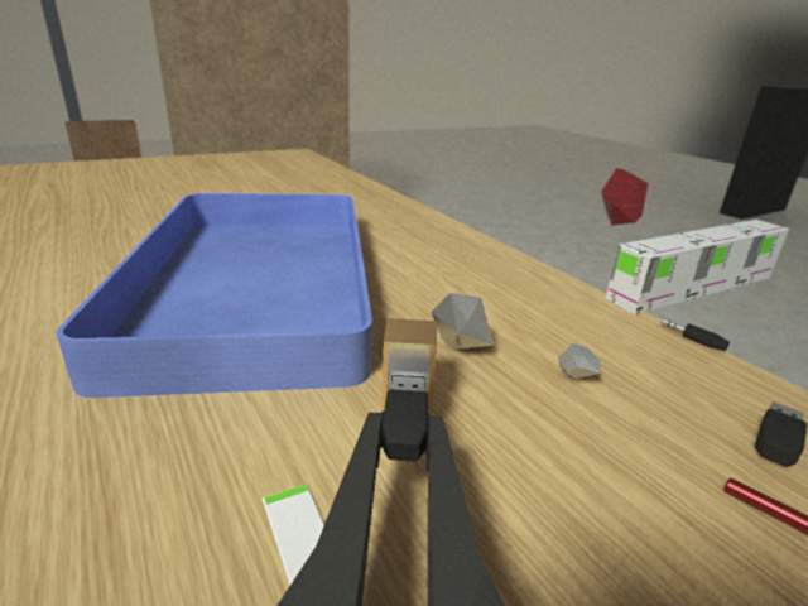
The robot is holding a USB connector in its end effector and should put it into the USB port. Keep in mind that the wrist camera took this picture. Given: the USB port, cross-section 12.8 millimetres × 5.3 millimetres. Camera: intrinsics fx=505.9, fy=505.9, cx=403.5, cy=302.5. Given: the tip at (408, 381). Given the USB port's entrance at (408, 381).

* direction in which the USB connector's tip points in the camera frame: [0.05, -0.45, 0.89]
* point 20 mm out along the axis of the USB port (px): (406, 415)
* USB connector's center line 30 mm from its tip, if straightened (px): (405, 435)
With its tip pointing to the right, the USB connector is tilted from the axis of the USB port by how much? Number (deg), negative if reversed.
0
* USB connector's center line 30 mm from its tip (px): (404, 435)
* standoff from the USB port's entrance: 0.2 mm
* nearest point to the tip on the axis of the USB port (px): (408, 381)
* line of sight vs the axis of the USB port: 35 degrees
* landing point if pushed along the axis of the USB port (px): (408, 381)
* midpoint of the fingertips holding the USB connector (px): (405, 421)
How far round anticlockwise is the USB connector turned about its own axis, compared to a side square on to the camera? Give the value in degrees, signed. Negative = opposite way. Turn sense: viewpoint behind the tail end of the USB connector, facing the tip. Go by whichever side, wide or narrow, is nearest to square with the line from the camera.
1
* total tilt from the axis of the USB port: 1 degree
